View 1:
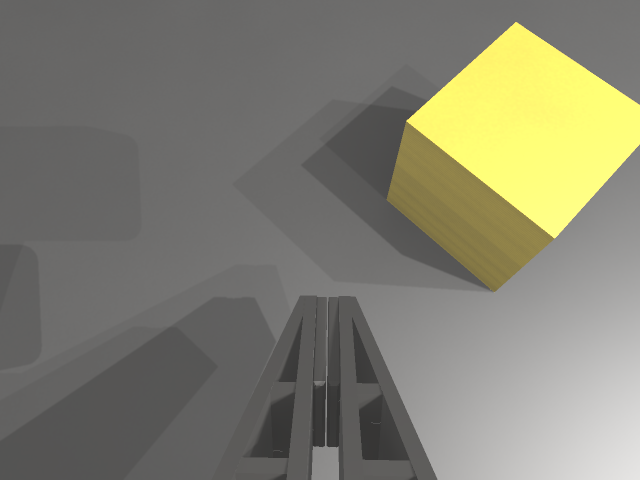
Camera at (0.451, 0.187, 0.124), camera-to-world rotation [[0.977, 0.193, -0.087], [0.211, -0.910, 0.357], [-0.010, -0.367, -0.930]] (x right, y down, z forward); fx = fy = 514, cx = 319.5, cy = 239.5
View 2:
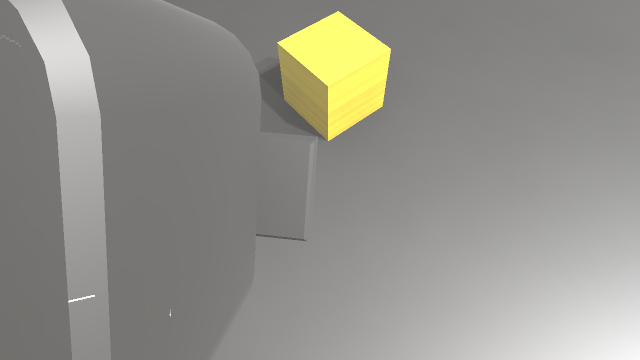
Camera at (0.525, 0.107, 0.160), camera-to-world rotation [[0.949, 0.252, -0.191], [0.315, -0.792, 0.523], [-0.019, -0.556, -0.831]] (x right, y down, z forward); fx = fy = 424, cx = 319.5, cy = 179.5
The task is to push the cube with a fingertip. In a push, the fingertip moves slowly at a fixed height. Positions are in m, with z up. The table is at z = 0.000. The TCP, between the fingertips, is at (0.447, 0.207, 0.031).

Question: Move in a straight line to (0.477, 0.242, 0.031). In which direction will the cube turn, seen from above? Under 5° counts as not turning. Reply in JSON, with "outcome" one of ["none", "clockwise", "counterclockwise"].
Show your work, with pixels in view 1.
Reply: The push goes from (327, 324) to (509, 185).
In view 1, it goes mostly right.
The center of mass is at (504, 165). Projected to the push's height, it's at (524, 134).
The push's line passes below the center of mass.
Pushing right, below the center of mass, turns it counterclockwise.
Answer: {"outcome": "counterclockwise"}

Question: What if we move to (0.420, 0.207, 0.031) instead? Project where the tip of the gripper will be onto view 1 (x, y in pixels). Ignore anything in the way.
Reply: (187, 295)

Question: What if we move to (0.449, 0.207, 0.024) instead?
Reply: (337, 335)

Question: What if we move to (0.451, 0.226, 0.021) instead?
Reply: (363, 249)
